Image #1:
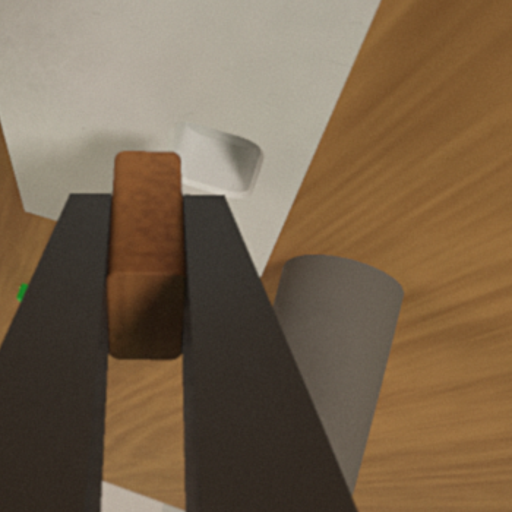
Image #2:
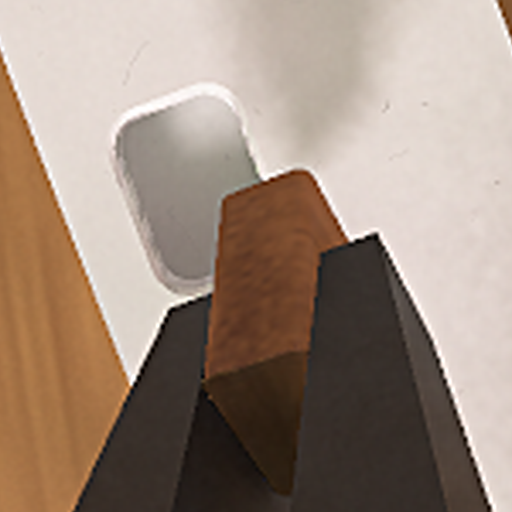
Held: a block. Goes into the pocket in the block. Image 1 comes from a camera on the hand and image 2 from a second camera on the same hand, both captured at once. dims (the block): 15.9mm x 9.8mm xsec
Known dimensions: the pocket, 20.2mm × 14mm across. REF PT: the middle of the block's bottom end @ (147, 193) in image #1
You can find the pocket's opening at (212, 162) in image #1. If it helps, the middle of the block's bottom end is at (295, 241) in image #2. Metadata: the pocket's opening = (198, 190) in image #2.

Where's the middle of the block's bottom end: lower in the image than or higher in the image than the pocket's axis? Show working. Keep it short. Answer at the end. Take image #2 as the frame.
Tip at (295, 241), pocket at (198, 190)
Gap along the axis ≈ 12.3 mm
Pushed straight in, it lands at (288, 233)
Its miss has a component of 43.9 px toward the bottom of the picture
Scale that way ≈ 9.17 px/mm
Offset = 43.9 / 9.17 = 4.8 mm
Final answer: lower
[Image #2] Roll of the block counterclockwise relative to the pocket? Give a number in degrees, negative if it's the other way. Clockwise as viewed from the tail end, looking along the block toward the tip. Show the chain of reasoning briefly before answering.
Across its tip, its midline runs from (251, 257) to (340, 224)
Matched to the pocket, that would run from (249, 254) to (342, 228)
So it's rolled about 5° counterclockwise
Final answer: +5
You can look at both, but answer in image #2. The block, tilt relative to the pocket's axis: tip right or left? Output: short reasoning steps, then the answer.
Tip at (295, 241)
20 mm back along its center line: (293, 375)
If it were straight, that would be at (311, 257)
The difference has a component of 15.9 px left
At about 11.58 px/mm, that's 15.9 / 11.58 = 1.4 mm
Its tail end leans asin(1.4 / 20) = 4° that way, so its tip points right
Final answer: right
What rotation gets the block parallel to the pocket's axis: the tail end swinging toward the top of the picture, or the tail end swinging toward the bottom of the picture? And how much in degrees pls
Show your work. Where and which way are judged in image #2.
Tip at (295, 241)
20 mm back along its center line: (293, 375)
If it were straight, that would be at (311, 257)
The difference has a component of 121.8 px toward the bottom of the picture
At about 11.52 px/mm, that's 121.8 / 11.52 = 10.6 mm
Its tail end leans asin(10.6 / 20) = 32° that way, so its tip points toward the top of the picture
Final answer: 32 degrees up
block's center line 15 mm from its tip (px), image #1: (146, 259)
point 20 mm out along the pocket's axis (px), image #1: (176, 271)
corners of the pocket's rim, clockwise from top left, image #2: (104, 127), (225, 80), (291, 253), (171, 299)
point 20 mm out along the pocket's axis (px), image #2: (196, 196)
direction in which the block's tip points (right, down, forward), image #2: [0.02, -0.65, 0.76]
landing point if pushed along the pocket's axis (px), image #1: (171, 126)
